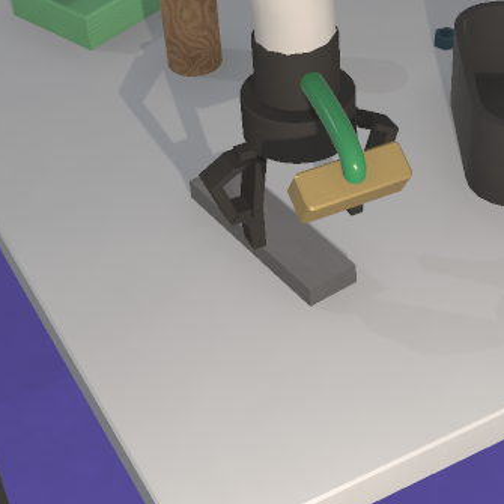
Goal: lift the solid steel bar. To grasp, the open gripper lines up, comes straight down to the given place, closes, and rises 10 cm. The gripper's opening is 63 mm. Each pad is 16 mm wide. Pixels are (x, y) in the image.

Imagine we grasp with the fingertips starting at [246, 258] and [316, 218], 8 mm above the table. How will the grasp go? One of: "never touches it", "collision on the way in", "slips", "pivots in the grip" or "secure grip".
secure grip
